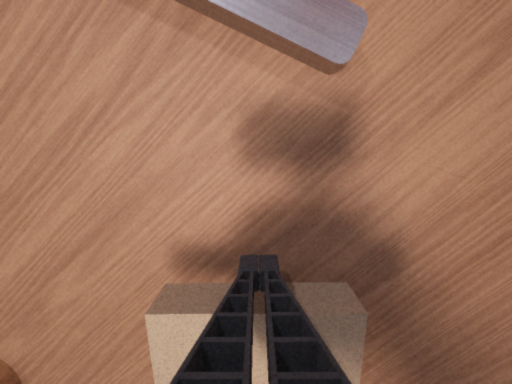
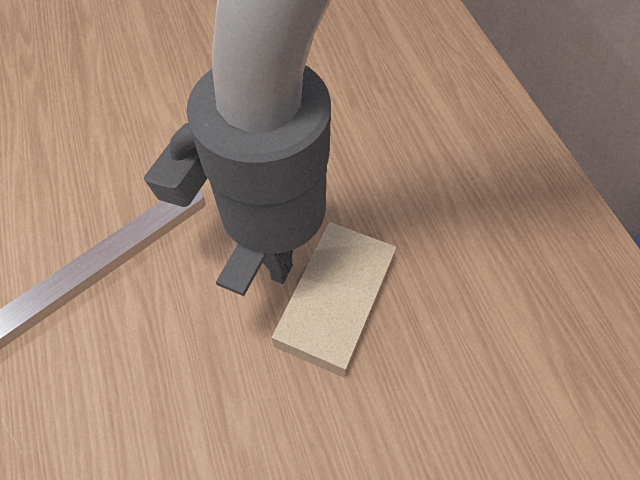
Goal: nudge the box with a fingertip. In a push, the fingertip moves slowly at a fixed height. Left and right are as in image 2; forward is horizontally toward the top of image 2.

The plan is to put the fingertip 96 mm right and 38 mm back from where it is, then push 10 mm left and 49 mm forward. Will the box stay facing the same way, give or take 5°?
No
